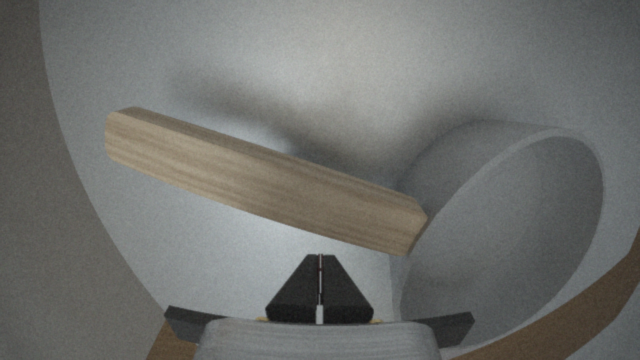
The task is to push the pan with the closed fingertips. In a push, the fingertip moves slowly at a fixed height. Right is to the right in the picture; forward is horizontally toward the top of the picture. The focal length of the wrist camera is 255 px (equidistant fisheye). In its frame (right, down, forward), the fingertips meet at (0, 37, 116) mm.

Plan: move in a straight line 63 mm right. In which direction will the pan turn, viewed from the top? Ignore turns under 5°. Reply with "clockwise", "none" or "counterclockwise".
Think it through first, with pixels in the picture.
The push goes from (320, 259) to (444, 253).
In the picture, it goes mostly right.
The center of mass is at (482, 228). Projected to the push's height, it's at (500, 249).
The push's line passes through the center of mass.
Pushing right, through the center of mass, slides it with almost no turn.
Answer: none
